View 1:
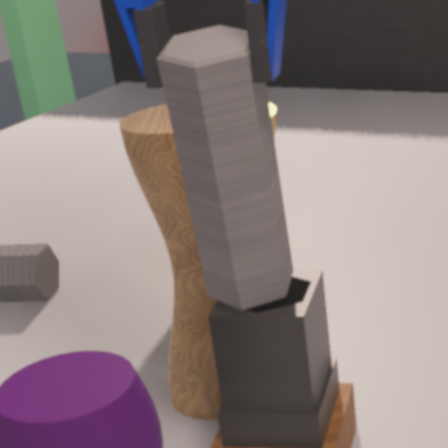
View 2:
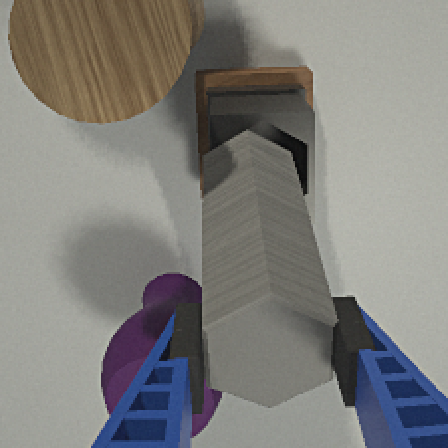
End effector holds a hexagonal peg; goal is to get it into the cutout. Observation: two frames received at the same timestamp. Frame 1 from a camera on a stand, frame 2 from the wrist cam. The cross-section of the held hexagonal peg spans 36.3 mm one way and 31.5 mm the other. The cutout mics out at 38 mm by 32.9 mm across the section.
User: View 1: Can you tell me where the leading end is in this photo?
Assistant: (251, 285)
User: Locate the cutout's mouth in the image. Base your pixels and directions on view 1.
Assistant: (267, 291)
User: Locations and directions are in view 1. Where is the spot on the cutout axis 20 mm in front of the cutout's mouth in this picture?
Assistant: (261, 246)
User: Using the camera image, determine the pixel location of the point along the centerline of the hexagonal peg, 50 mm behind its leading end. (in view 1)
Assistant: (231, 175)
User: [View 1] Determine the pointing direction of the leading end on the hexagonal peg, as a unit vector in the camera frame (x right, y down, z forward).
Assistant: [0.10, 0.80, 0.59]
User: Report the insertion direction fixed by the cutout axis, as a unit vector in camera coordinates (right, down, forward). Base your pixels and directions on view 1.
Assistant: [0.08, 0.89, 0.44]
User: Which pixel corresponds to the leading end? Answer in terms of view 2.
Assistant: (247, 174)
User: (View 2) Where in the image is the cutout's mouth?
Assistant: (263, 170)
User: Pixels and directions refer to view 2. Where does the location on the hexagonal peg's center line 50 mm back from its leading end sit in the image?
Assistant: (256, 246)
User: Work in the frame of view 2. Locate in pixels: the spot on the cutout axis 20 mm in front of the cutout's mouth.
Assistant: (267, 185)
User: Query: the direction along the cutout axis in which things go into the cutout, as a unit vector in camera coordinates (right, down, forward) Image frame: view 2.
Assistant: [-0.01, -0.37, 0.93]
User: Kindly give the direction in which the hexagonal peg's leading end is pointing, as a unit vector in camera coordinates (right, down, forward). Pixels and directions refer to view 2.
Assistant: [-0.03, -0.52, 0.85]
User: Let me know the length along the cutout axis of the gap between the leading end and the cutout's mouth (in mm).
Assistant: 3.0 mm
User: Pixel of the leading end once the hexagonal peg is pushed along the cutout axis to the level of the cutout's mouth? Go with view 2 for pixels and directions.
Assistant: (247, 172)
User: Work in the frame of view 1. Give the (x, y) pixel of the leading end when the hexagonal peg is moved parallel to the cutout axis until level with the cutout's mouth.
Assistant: (252, 292)
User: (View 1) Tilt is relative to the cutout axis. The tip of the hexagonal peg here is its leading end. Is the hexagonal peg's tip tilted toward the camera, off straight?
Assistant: No.
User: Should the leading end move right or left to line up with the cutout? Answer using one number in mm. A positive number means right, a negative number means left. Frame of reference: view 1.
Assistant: 5.9
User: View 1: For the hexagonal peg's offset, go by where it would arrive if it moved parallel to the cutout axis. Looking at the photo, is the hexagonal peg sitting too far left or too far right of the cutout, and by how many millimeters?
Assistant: Too far left, 5.9 mm
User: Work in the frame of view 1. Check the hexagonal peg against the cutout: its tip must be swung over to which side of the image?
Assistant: Left
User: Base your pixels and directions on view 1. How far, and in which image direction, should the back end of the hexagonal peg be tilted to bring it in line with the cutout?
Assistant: 2° to the right
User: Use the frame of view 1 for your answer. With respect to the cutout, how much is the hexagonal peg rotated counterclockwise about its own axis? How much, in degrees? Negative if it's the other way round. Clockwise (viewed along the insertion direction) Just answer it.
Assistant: 0
